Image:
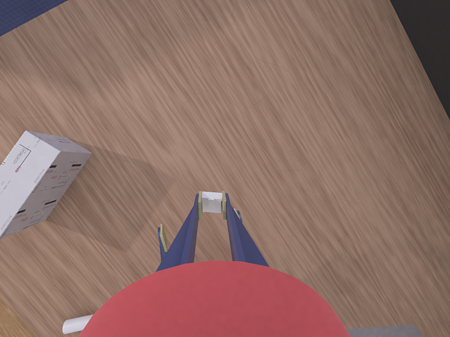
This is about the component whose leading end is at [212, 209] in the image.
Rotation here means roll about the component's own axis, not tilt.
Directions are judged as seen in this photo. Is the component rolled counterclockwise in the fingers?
No

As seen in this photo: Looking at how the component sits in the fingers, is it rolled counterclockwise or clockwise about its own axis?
Clockwise

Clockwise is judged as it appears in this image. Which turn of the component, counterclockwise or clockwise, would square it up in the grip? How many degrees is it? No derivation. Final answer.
9° counterclockwise
